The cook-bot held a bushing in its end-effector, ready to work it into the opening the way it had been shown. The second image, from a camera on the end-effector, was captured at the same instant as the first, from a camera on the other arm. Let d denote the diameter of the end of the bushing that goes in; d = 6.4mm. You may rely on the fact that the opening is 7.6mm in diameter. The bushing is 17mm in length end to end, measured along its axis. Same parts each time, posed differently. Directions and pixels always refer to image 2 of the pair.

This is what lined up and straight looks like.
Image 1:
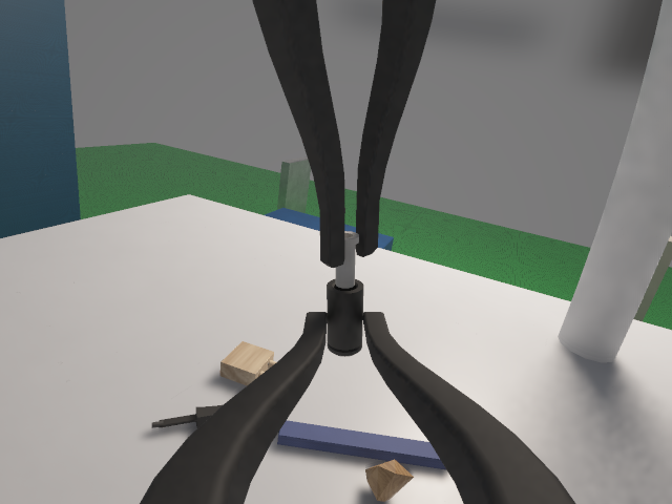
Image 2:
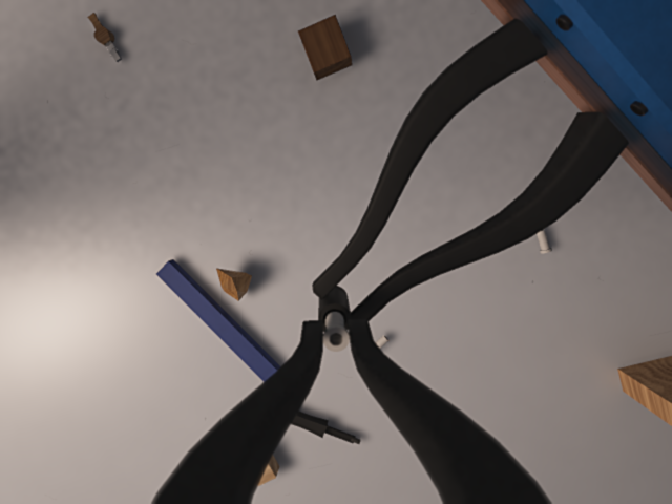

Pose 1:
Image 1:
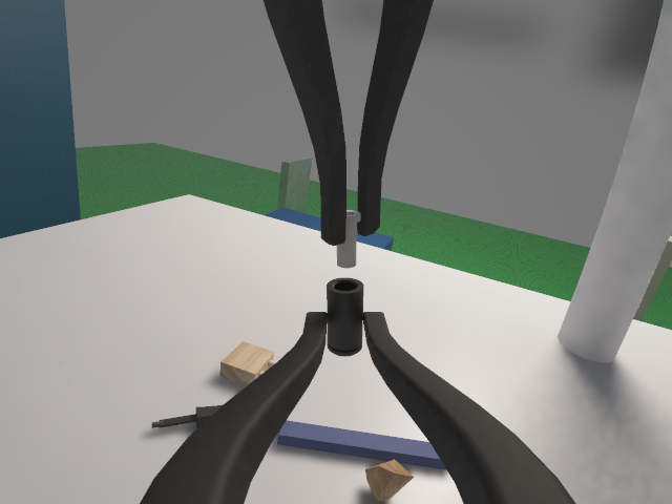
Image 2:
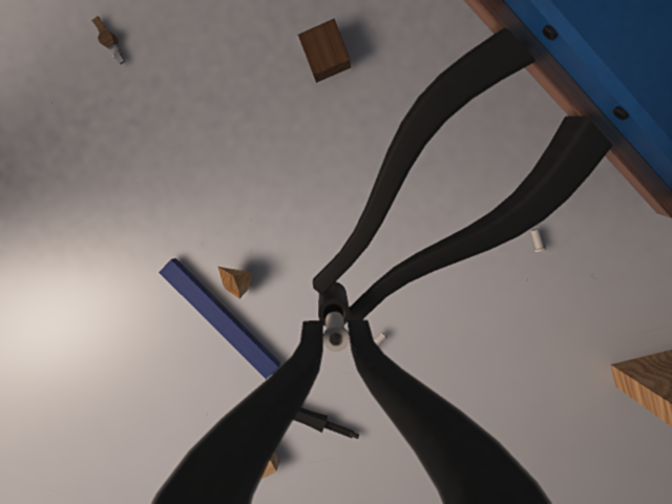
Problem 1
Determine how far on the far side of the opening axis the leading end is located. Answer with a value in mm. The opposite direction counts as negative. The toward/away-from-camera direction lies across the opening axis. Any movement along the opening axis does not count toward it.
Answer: -0.5
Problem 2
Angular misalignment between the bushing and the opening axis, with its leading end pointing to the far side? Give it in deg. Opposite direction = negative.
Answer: 0
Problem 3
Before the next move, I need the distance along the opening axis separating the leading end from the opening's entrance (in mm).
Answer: 7.8 mm
